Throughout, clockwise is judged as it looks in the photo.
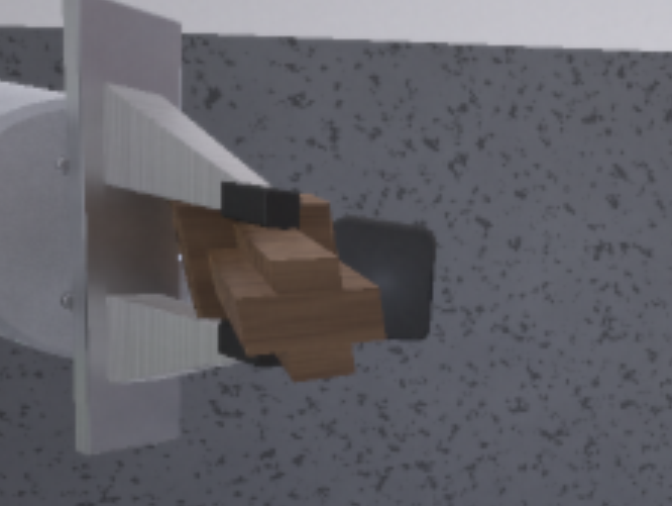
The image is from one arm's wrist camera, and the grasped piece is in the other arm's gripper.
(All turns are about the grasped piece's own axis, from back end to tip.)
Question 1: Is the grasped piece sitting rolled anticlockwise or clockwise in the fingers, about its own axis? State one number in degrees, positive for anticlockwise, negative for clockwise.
10
